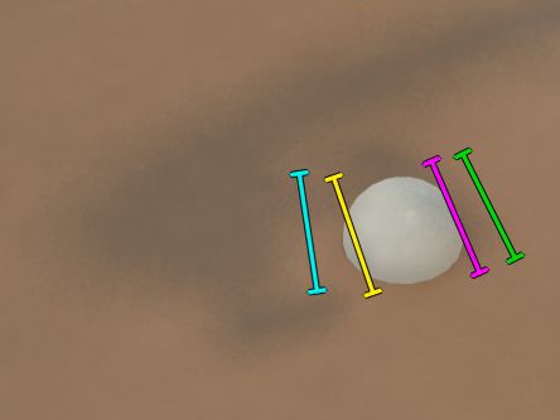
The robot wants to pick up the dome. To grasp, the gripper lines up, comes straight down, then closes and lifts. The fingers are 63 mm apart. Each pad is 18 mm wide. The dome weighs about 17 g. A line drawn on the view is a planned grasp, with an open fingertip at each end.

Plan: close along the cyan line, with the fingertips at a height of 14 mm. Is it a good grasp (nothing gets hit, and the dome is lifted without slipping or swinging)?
No
